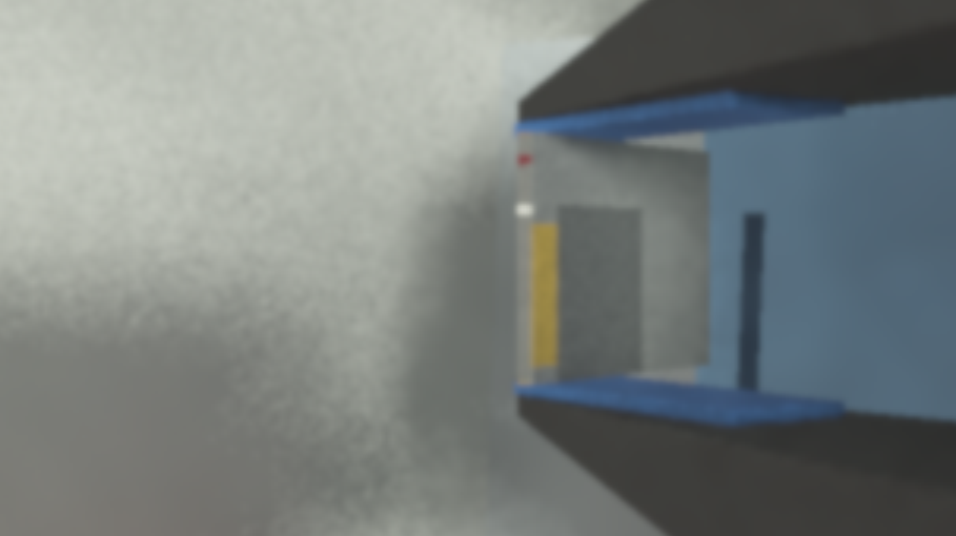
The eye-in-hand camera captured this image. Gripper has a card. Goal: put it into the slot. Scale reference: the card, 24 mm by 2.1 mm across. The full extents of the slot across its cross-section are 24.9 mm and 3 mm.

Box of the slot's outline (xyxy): [735, 212, 765, 417]

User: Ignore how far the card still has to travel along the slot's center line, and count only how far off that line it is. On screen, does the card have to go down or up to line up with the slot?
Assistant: Down

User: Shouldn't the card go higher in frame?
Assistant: No
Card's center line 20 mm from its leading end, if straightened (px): (598, 258)
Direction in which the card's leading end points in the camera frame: [0.61, 0.00, 0.79]

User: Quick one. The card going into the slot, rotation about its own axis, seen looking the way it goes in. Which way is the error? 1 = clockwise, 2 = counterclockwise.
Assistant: 2

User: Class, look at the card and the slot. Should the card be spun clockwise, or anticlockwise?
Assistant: clockwise
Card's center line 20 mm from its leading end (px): (598, 258)

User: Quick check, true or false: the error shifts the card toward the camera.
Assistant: True

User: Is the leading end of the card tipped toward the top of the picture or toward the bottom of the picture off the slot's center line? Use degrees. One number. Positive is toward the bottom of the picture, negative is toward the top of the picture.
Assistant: 0
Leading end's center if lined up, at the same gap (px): (684, 319)
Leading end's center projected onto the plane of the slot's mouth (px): (767, 258)
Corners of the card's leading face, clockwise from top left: (694, 152), (710, 151), (710, 365), (694, 364)
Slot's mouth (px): (750, 315)
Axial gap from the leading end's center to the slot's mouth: 14.8 mm
